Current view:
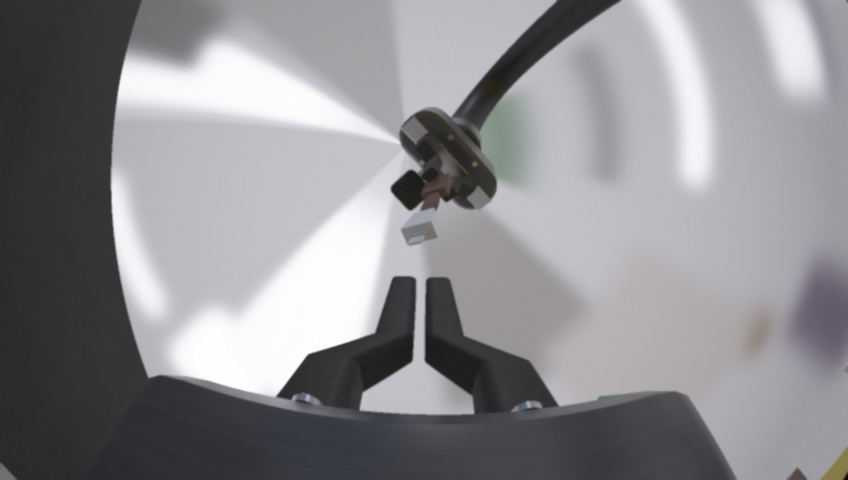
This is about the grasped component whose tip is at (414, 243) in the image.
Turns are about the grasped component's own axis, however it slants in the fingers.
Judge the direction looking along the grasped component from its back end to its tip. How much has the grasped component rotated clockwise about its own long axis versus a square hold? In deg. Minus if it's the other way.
-23
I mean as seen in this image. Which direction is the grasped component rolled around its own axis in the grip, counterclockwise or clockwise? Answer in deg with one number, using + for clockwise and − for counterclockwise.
23
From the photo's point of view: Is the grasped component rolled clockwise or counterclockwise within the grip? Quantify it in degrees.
23° clockwise
